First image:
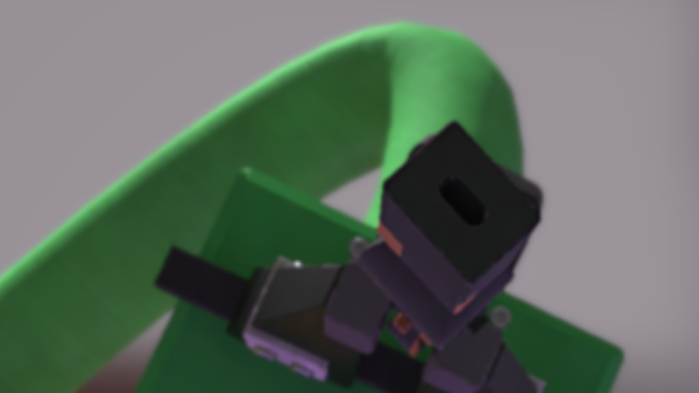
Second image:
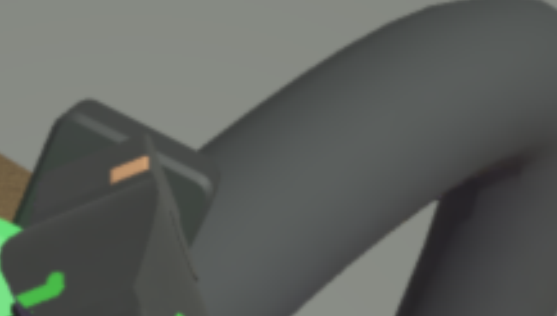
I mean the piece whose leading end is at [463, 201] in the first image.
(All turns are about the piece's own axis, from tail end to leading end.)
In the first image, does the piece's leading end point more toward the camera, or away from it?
toward
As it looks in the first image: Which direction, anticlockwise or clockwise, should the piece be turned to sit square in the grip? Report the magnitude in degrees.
anticlockwise, 22°
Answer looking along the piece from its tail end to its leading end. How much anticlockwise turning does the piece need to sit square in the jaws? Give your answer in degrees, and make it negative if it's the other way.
-22
